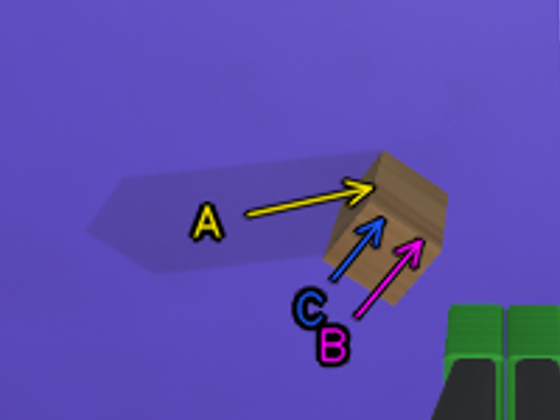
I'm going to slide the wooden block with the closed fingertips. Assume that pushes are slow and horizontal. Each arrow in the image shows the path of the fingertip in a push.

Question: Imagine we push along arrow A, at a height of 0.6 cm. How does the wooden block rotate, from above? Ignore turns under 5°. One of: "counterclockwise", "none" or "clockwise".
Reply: clockwise
